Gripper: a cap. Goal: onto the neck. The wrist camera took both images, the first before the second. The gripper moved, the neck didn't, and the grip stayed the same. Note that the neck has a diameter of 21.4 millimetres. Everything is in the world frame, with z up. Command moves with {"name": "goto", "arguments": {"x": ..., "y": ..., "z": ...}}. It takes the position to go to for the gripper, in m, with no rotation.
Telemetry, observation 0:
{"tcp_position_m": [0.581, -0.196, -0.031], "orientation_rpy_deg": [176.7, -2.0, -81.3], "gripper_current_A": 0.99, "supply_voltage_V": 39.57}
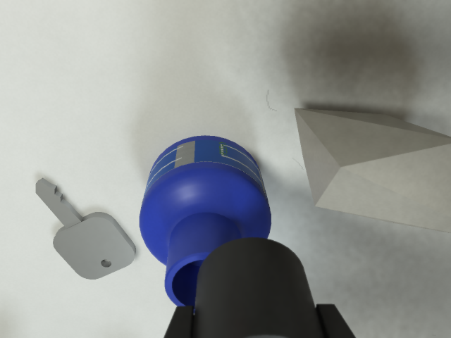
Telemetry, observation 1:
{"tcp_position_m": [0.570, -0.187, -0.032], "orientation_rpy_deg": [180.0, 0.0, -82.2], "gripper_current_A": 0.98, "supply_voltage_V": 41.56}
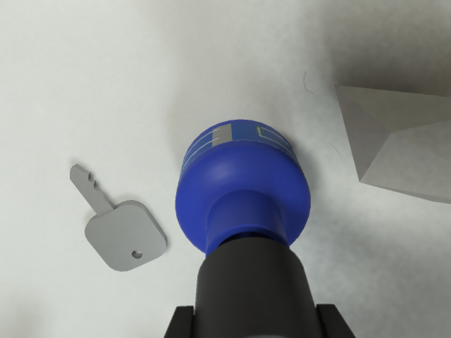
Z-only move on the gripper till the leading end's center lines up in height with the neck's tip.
{"name": "goto", "arguments": {"x": 0.570, "y": -0.187, "z": -0.039}}

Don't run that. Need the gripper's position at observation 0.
[0.581, -0.196, -0.031]

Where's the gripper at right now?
[0.570, -0.187, -0.032]
